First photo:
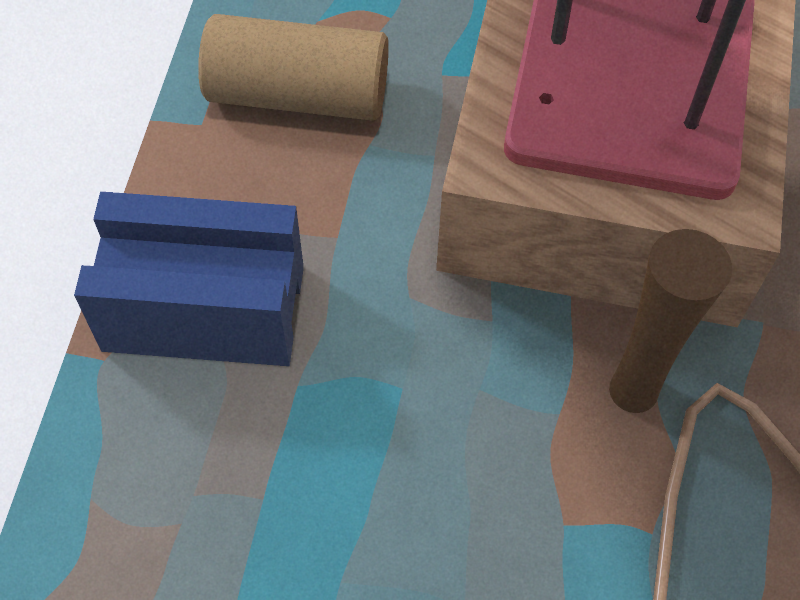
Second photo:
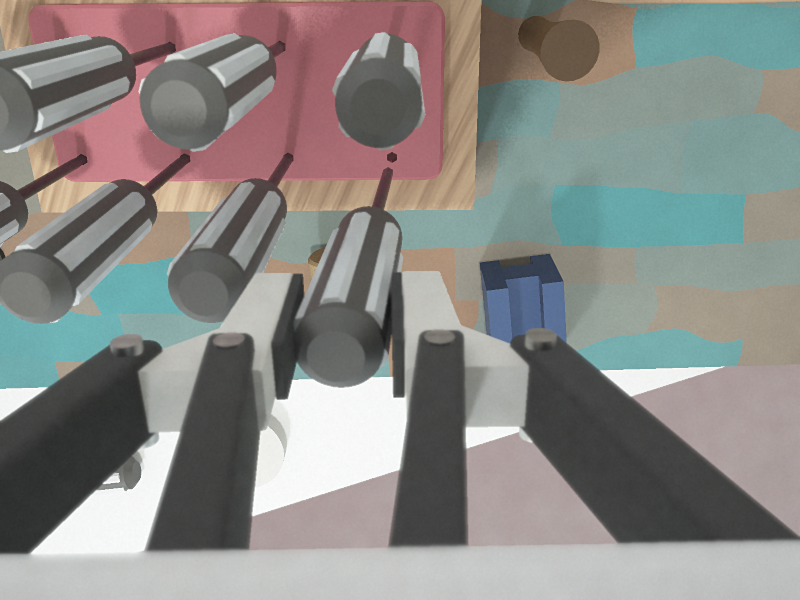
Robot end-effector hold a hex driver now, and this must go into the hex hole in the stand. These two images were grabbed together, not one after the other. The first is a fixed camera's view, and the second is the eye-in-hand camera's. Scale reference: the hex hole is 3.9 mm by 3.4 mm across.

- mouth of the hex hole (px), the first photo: (546, 98)
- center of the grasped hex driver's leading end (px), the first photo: (557, 40)
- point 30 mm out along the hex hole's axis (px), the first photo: (562, 13)
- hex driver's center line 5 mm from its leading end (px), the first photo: (560, 24)
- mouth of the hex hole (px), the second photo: (392, 157)
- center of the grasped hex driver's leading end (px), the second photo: (388, 172)
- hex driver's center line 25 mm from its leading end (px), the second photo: (381, 195)
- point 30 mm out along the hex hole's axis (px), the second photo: (390, 180)
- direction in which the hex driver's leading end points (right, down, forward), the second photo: [0.06, -0.42, 0.90]
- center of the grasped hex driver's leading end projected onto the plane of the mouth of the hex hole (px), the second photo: (389, 157)
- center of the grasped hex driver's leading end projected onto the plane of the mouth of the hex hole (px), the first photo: (547, 96)
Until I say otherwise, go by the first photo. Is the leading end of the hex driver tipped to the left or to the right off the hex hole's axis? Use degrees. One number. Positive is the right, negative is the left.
0
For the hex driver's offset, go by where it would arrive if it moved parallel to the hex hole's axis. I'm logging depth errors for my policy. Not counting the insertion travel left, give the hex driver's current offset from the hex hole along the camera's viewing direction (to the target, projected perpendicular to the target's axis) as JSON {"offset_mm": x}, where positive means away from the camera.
{"offset_mm": 0.9}
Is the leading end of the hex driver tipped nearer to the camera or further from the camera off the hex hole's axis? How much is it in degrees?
3° nearer
